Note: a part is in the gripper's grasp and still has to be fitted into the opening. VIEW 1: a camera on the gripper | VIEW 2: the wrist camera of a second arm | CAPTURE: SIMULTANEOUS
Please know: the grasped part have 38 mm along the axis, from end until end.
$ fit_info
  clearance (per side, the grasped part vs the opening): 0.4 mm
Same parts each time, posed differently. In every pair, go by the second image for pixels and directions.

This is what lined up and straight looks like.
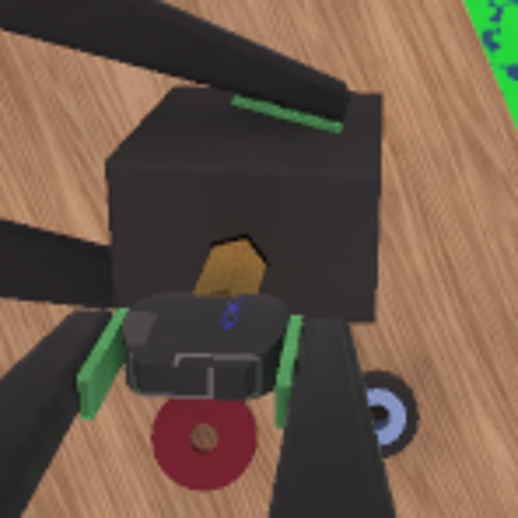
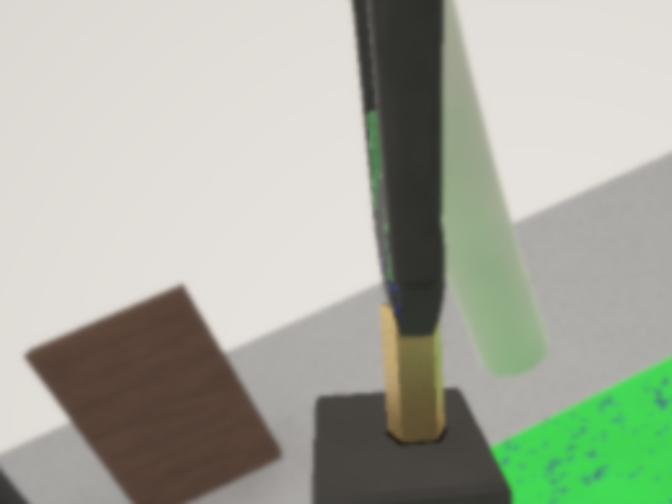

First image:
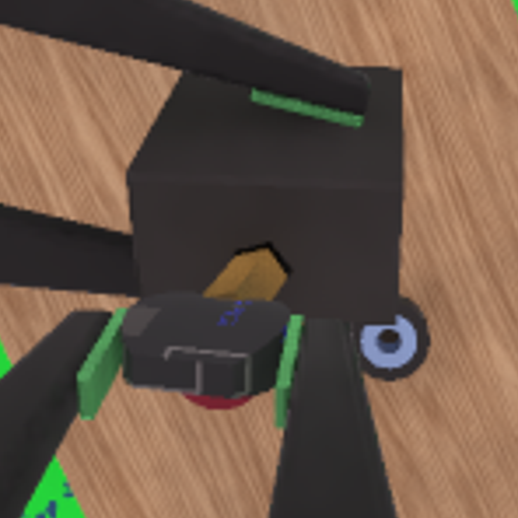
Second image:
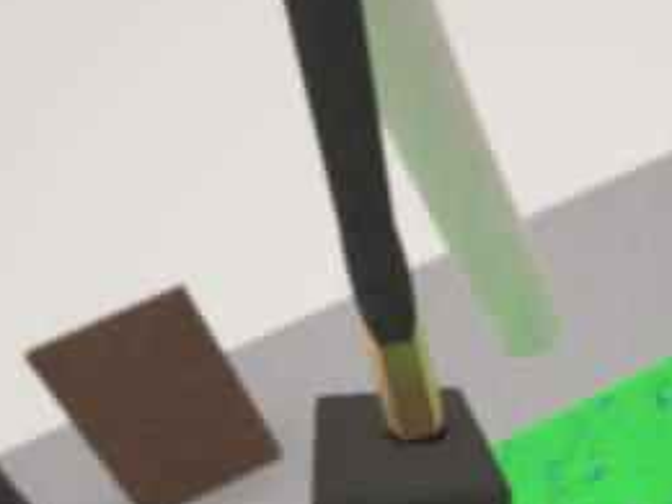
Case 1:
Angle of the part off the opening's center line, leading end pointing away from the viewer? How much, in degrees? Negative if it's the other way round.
9

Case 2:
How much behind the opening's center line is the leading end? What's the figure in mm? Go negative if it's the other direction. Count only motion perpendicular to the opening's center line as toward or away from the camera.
0.1

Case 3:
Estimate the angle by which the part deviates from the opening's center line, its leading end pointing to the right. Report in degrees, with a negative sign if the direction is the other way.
10
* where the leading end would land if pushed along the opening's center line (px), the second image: x=417, y=433

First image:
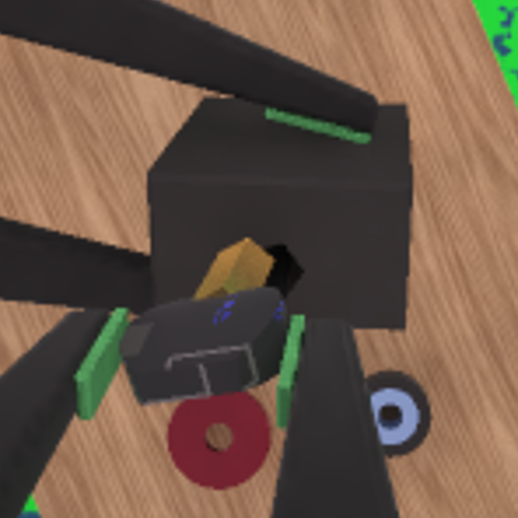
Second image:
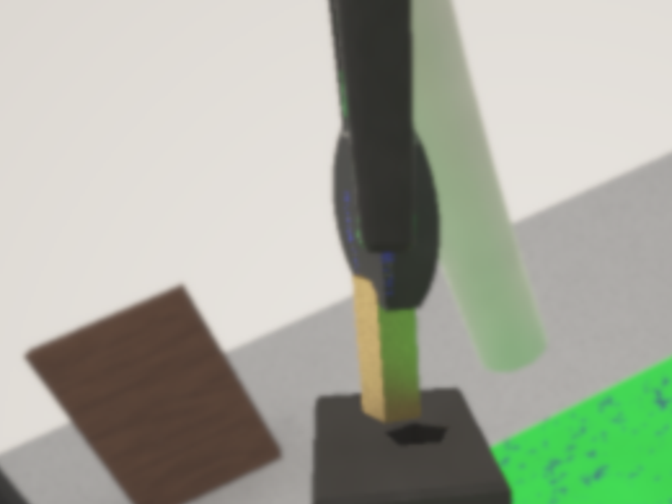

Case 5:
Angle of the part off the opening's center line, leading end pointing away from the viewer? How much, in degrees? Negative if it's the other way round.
3

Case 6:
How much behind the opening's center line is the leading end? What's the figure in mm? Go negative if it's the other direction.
-3.8

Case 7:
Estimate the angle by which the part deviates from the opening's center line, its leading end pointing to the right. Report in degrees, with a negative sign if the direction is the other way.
0
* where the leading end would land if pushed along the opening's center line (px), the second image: x=397, y=444

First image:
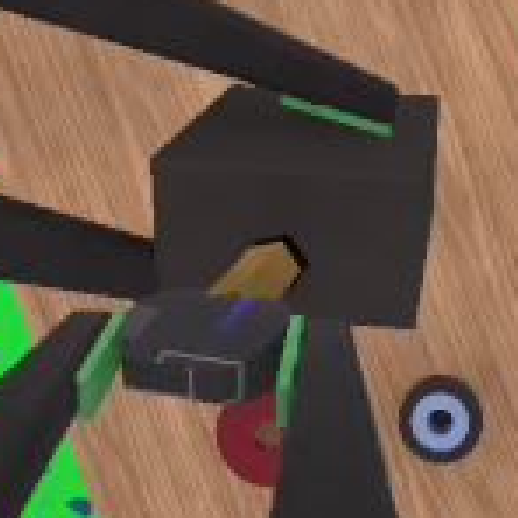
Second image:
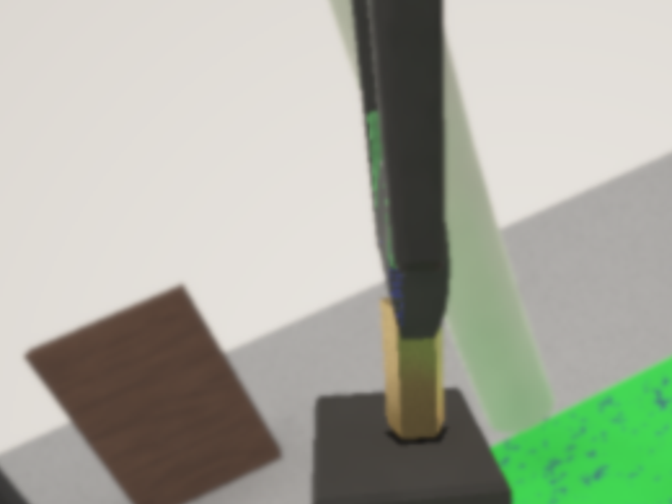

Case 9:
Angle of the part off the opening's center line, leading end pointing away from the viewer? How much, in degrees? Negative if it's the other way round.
7

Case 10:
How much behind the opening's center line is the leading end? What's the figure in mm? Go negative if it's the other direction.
-0.3

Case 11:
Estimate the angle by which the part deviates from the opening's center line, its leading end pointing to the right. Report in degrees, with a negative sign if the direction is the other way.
-1
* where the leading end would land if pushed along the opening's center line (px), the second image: x=417, y=434

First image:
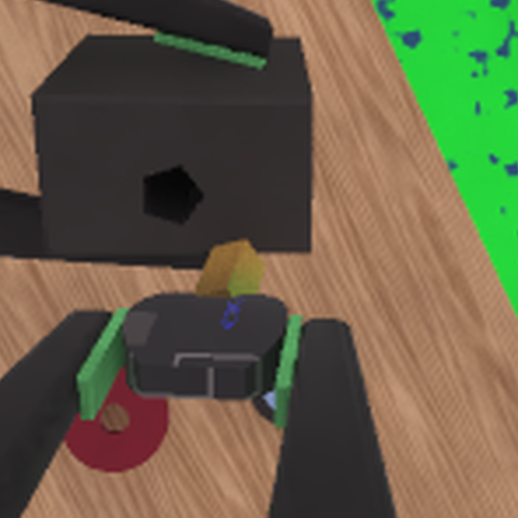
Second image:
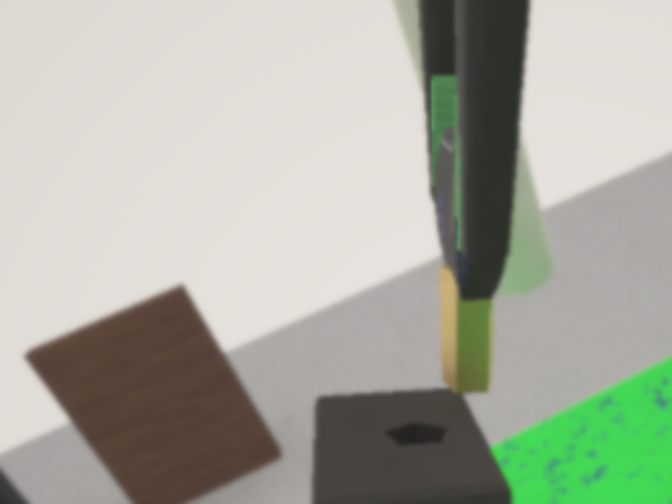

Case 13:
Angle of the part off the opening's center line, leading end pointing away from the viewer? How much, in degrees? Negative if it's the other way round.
7

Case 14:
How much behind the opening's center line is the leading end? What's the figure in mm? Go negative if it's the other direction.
11.2

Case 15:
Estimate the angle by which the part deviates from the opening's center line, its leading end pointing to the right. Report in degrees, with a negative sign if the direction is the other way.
-1
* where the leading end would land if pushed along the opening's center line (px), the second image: x=469, y=406
